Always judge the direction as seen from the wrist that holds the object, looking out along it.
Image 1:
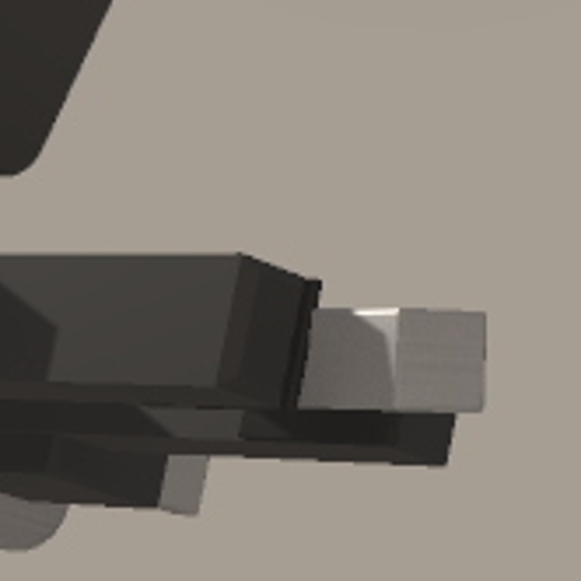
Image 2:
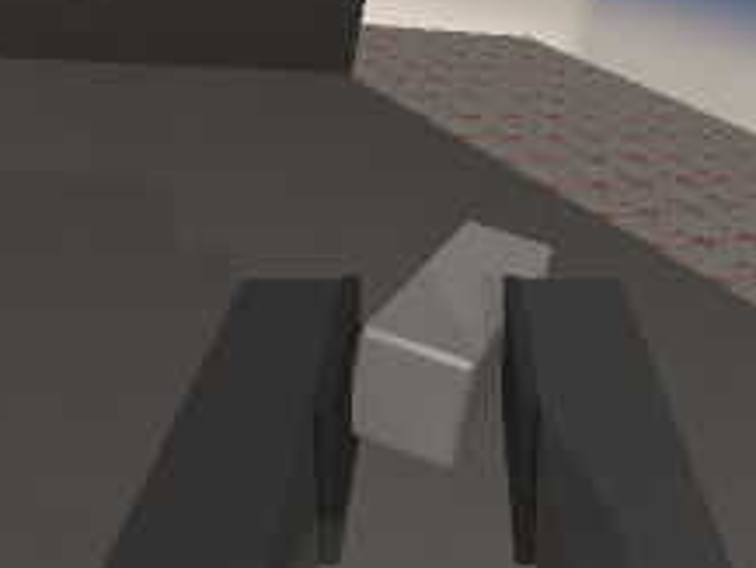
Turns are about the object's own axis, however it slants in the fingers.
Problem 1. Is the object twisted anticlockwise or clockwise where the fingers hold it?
clockwise
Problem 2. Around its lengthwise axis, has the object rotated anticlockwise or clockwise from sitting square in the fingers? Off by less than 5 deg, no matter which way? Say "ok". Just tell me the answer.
clockwise
